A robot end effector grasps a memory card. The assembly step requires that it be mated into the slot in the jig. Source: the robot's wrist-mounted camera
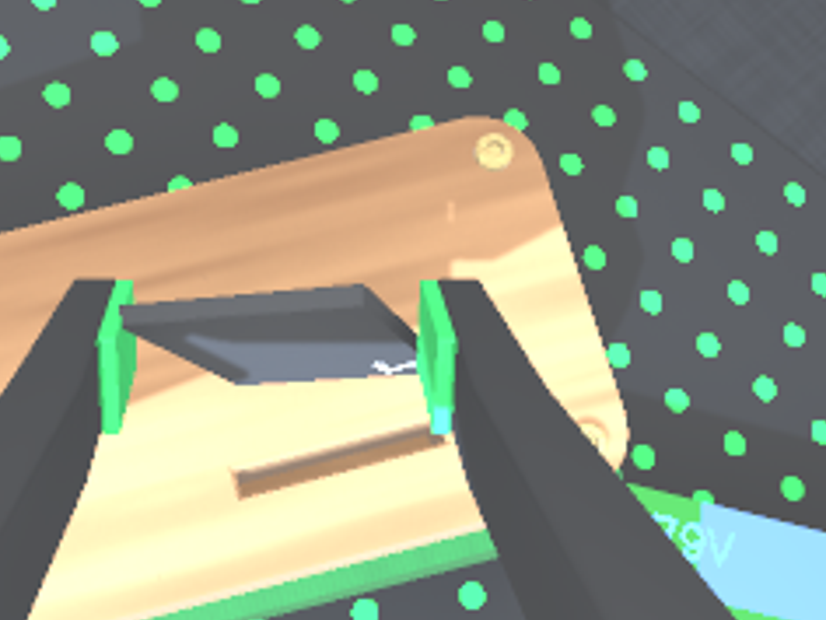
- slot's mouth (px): (340, 456)
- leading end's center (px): (336, 370)
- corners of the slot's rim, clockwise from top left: (234, 471), (438, 417), (445, 441), (240, 495)
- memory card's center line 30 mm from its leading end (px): (244, 310)
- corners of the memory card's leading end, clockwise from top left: (238, 368), (439, 354), (439, 373), (237, 386)
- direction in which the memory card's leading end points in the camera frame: [0.33, 0.21, 0.92]
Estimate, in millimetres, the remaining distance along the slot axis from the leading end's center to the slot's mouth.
Hard to tell when looking along the axis: roughly 0 to 12 mm. A side view would settle it.
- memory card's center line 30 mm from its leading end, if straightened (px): (348, 302)
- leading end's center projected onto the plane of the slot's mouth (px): (334, 380)
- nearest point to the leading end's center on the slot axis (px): (342, 449)
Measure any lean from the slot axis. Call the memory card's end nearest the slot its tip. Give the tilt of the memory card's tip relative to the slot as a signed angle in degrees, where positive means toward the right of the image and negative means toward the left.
+19°
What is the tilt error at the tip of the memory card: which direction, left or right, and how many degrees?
Right, 19°
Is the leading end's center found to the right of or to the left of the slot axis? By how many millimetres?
left, 1 mm
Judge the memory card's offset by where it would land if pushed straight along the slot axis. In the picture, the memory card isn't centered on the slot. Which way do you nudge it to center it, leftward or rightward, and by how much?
Rightward, 1 mm
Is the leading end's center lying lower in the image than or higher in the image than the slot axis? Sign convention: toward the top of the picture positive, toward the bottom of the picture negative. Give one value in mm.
9
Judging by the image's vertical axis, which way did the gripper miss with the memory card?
Up
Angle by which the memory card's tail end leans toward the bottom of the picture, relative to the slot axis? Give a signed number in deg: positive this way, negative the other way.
1
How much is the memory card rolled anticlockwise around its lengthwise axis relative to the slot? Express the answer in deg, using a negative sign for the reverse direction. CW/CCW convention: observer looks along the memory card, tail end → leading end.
-15
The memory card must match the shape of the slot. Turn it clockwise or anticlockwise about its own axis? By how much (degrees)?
anticlockwise, 15°
